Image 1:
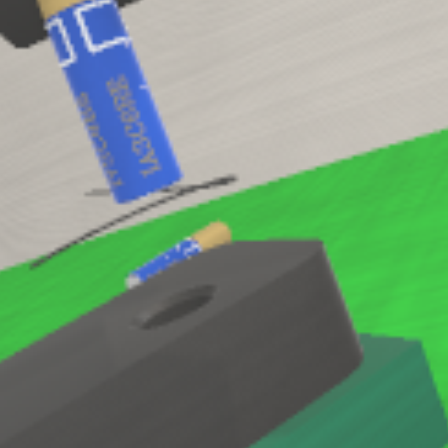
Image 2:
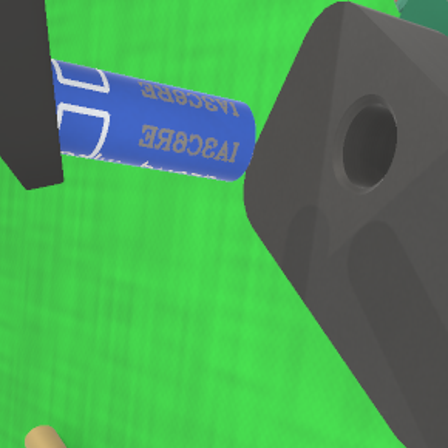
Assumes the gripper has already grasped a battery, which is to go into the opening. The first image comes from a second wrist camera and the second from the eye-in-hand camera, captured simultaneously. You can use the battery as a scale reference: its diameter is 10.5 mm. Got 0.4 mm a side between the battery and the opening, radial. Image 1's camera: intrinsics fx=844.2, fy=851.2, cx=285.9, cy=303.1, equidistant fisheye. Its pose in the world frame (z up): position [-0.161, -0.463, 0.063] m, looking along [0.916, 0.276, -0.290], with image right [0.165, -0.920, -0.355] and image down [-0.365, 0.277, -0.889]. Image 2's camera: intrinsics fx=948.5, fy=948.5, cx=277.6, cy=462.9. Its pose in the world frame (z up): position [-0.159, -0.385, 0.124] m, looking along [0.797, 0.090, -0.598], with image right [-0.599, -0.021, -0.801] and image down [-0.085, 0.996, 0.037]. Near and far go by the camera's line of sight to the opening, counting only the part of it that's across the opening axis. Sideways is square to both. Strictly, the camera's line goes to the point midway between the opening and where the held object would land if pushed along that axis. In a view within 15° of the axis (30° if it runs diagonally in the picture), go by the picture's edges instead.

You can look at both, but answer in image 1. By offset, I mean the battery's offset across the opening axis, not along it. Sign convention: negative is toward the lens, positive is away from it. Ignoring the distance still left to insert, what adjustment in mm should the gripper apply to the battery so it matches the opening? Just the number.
-8.6
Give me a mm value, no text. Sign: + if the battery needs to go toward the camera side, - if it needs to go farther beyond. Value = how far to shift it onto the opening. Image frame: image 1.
8.6
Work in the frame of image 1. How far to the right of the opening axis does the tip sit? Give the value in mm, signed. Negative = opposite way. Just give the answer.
+3.3
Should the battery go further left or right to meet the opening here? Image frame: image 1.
left
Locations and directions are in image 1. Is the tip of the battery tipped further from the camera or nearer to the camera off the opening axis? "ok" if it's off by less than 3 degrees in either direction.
ok
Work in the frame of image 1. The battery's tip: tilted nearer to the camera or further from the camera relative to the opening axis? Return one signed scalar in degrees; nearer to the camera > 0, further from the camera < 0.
+1
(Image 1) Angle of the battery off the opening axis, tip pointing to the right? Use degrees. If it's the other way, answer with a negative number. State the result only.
-1
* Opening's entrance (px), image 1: (173, 307)
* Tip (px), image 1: (150, 191)
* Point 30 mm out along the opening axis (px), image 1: (87, 103)
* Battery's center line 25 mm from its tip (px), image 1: (86, 30)
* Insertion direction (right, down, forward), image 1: [0.35, 0.89, 0.29]
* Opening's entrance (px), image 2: (363, 145)
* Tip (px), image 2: (236, 142)
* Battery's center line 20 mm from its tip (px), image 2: (101, 115)
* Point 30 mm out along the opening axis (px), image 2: (175, 104)
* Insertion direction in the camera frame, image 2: [0.80, -0.04, 0.60]
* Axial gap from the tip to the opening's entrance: 14.9 mm
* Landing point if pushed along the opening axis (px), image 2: (320, 159)
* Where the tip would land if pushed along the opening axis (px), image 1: (189, 284)
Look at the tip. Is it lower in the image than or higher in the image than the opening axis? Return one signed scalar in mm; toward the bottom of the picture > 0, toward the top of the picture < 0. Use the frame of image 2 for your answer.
+3.0
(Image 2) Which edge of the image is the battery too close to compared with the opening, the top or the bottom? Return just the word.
bottom
